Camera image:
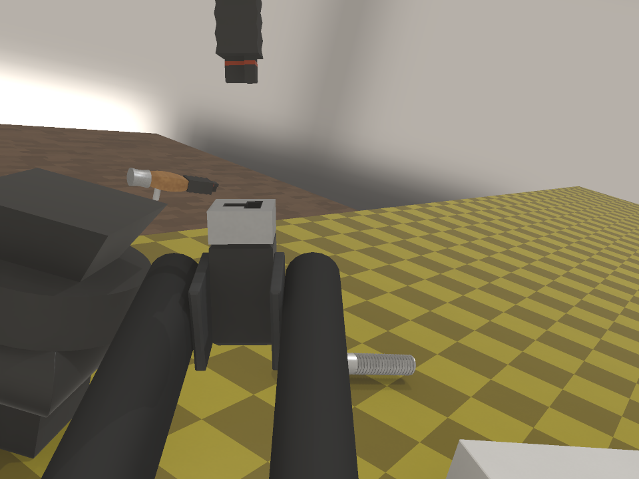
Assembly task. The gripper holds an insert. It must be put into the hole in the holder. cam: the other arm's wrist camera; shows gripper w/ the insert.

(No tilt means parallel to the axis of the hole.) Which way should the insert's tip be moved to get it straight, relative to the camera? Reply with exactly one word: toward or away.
away
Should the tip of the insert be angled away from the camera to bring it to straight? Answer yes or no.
yes
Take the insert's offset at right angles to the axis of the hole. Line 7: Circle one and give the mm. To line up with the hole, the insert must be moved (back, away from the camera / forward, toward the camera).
Forward, toward the camera, 13.8 mm
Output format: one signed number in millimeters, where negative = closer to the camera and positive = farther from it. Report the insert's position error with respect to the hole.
13.8
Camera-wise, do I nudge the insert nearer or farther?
nearer
